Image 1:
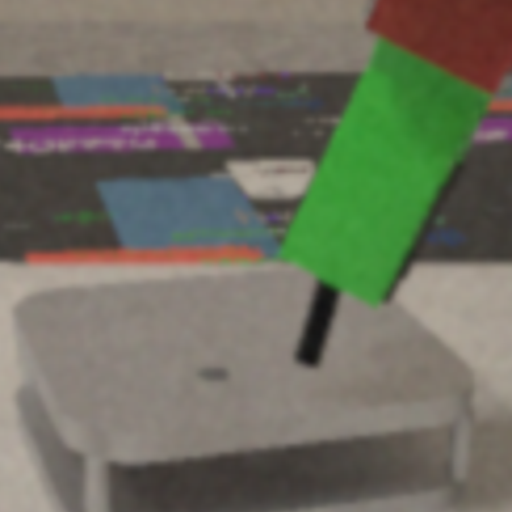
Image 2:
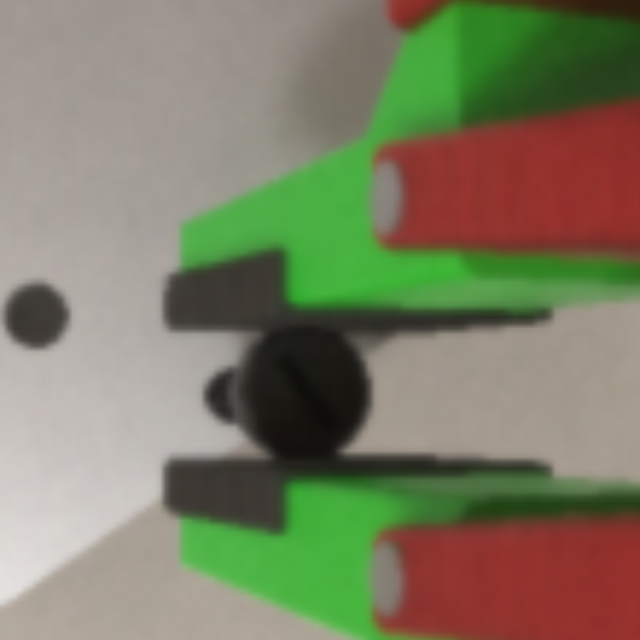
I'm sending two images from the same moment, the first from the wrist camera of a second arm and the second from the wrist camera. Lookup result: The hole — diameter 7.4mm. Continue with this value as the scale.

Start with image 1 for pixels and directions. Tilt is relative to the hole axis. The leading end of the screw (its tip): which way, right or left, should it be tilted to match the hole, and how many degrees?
Right, 13°
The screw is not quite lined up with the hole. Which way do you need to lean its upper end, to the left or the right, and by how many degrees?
To the left, 13°
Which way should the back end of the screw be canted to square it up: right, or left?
It should be canted left.
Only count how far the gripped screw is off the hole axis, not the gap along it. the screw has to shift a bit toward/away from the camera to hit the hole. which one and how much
away, 13.4 mm
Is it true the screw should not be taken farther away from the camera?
No
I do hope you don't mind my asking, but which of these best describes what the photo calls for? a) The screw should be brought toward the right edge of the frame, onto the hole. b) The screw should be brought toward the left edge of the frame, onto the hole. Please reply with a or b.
b
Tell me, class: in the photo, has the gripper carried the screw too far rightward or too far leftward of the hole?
It has carried it too far rightward.
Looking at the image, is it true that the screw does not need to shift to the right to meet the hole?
Yes
